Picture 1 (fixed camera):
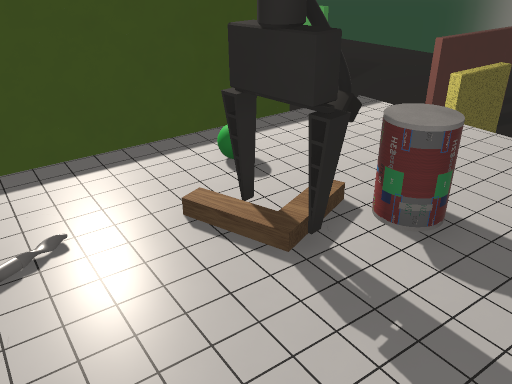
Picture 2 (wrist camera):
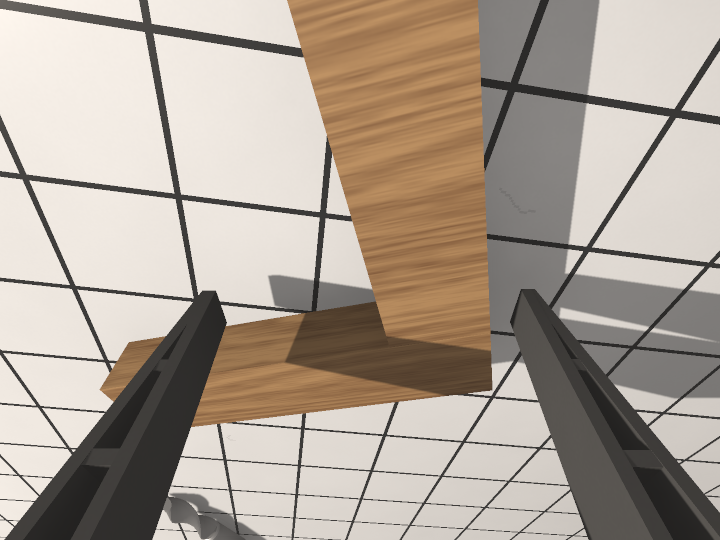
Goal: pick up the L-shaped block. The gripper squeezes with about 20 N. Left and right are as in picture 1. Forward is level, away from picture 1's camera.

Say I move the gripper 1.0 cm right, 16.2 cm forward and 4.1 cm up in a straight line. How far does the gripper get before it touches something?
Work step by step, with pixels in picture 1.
Path of the gripper's tip: (278, 213) to (281, 124)
Height above the table: 1.2 cm to 5.3 cm
After 1.6 cm, a finger hits the L-shaped block at (307, 216).
Answer: About 1.6 cm
